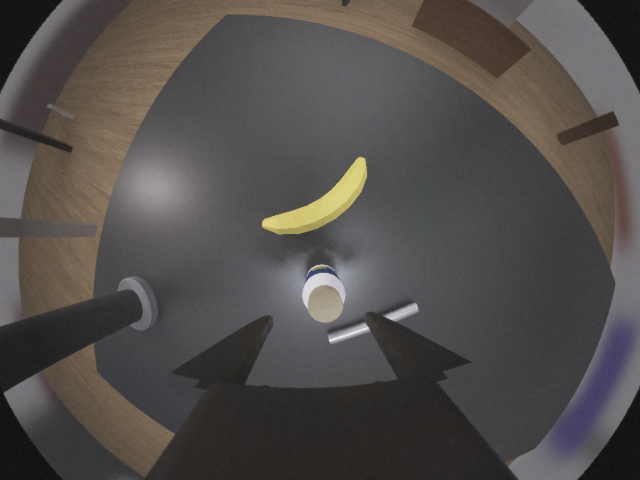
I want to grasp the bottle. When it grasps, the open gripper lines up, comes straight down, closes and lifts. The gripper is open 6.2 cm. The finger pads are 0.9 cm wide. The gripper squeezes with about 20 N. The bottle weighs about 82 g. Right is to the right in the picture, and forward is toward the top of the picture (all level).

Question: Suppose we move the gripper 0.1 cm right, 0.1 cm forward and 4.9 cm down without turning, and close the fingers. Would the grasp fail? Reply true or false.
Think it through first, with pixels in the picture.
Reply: Open fingertips: (285, 300) and (354, 297)
Their height above the table: 8.5 cm
Way in: clear.
The fingers overlap it by 2.2 cm from their tips.
Width at the pads: 3.1 cm
Once gripped, the pads press on it about 25° from head-on.
Weight: about 82 g
Center of mass: (323, 289), 0.1 cm horizontally from the middle of where it's gripped
The pads can hold that.
Answer: false
